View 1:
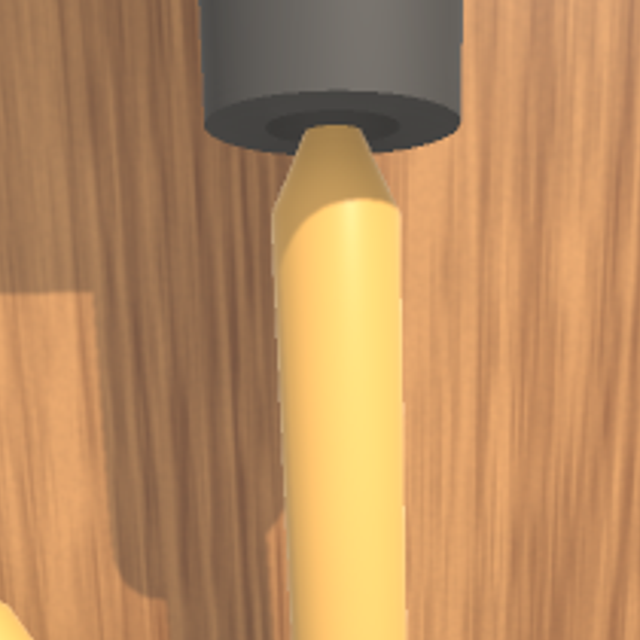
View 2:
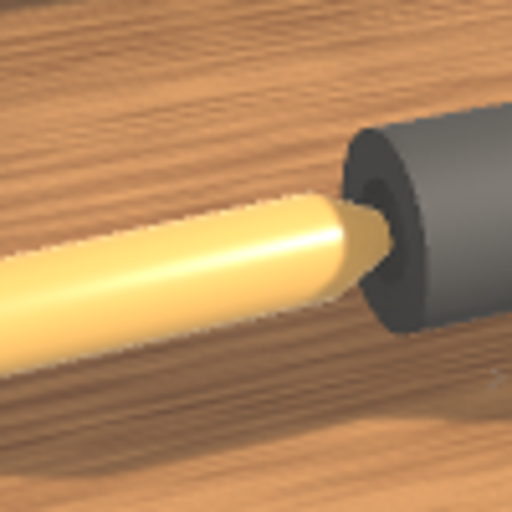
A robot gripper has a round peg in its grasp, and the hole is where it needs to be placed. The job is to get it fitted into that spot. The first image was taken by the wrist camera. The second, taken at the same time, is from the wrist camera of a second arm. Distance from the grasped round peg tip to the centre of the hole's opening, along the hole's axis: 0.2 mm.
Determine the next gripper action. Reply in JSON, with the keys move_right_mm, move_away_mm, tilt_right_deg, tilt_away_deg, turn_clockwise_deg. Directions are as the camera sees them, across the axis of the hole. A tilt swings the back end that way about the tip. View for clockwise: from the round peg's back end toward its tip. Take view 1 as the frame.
{"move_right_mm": 0.0, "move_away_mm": 0.0, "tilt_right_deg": -1, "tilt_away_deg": -1, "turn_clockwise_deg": 0}
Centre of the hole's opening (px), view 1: (332, 128)
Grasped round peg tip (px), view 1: (332, 131)
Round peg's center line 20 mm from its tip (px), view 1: (342, 429)
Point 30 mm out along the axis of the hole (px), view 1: (339, 561)
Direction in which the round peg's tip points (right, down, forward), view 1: [-0.03, -0.98, -0.21]
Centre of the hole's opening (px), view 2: (383, 232)
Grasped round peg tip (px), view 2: (380, 233)
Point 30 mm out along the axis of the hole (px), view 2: (24, 302)
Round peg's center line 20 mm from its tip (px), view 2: (147, 285)
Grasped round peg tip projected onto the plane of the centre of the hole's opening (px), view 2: (382, 233)
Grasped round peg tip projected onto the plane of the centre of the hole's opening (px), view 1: (332, 128)
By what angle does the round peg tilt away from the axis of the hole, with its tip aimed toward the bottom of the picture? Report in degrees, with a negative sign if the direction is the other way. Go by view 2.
-1
